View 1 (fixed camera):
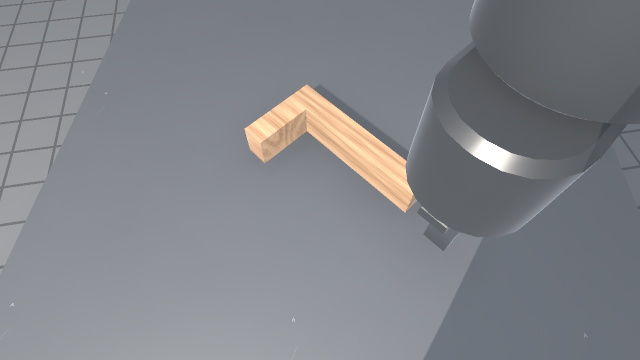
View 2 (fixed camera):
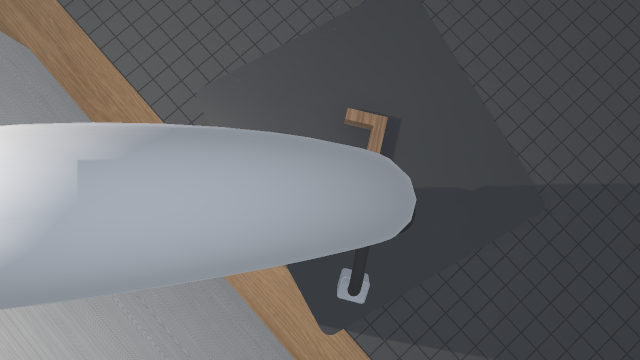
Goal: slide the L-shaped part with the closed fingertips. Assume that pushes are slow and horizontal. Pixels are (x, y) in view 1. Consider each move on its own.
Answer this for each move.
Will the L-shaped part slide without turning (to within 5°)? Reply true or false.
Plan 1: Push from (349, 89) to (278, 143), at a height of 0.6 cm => false
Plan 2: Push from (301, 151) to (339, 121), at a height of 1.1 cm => false
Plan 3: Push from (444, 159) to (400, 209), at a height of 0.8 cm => false
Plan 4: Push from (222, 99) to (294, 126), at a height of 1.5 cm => true
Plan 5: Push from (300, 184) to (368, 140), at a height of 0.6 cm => false
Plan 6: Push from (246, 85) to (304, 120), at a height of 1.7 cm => true
